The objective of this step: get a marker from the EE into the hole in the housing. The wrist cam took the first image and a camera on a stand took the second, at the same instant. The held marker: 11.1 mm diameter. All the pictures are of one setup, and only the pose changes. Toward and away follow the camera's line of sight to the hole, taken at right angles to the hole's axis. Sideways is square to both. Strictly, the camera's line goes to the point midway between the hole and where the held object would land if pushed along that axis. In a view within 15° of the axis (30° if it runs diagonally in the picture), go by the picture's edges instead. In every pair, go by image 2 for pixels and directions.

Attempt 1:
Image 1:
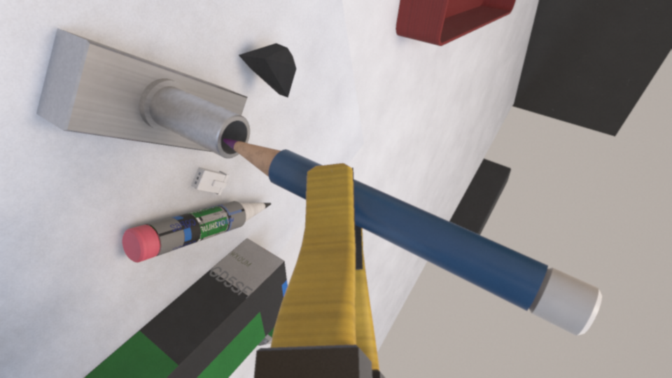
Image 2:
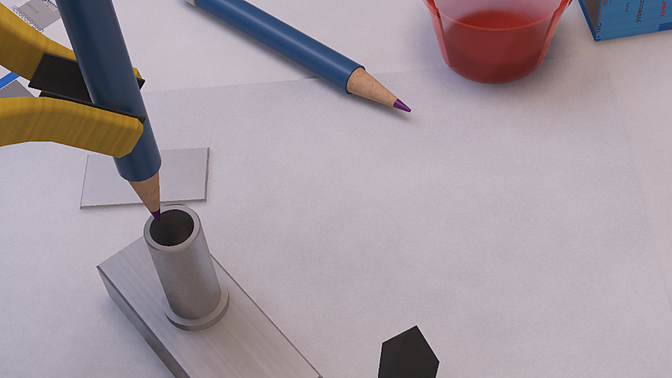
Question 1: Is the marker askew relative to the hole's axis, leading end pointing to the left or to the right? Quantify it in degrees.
0°
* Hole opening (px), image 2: (171, 227)
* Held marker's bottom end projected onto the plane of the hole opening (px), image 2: (158, 220)

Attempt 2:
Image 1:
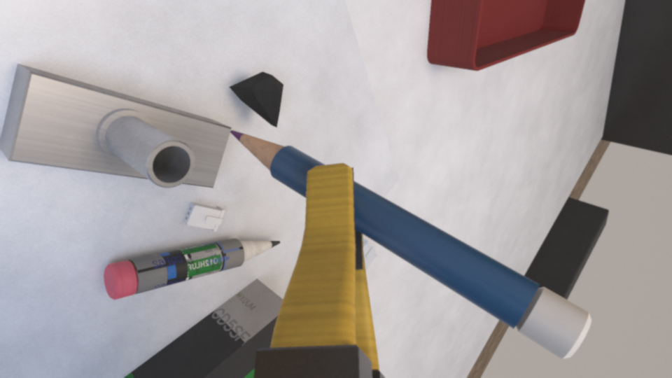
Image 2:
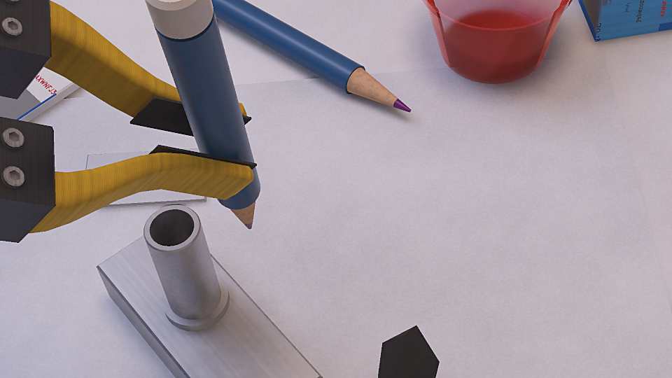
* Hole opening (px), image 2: (171, 227)
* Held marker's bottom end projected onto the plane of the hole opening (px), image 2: (251, 232)

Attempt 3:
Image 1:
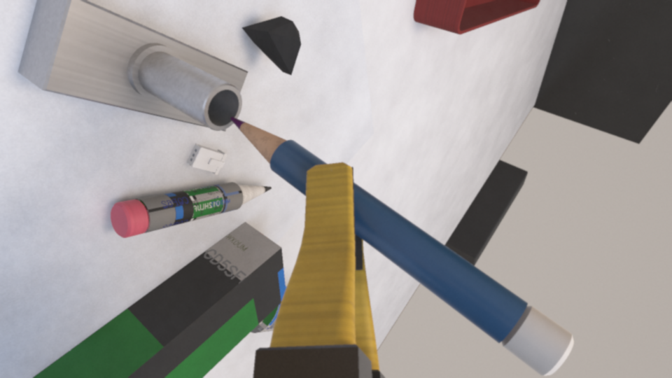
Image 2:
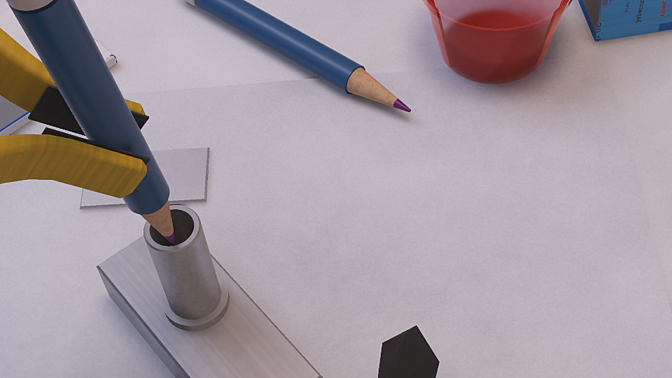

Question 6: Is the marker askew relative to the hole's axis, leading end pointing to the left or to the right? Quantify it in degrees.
Right, 5°
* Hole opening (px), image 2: (171, 227)
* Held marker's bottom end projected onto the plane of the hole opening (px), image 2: (173, 242)

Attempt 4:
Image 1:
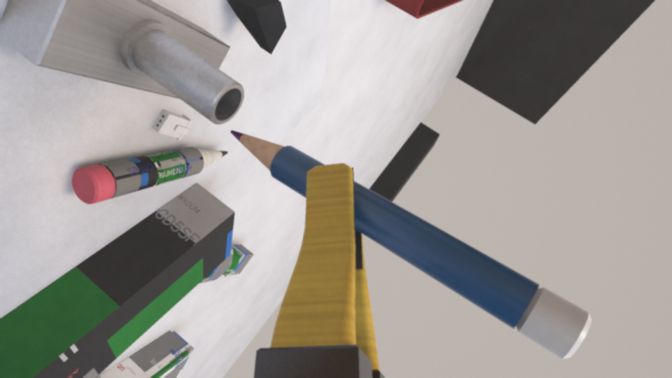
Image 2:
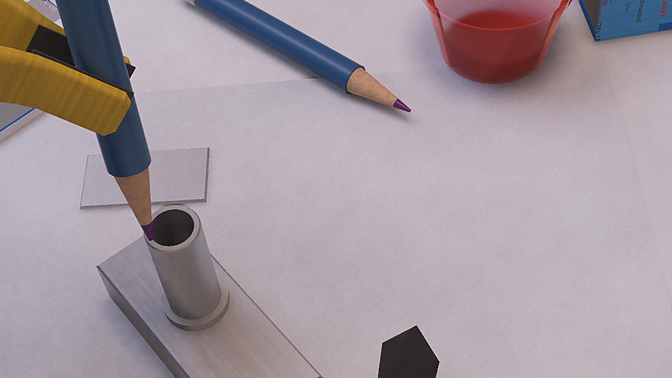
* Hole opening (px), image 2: (171, 227)
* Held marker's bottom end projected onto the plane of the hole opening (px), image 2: (153, 248)
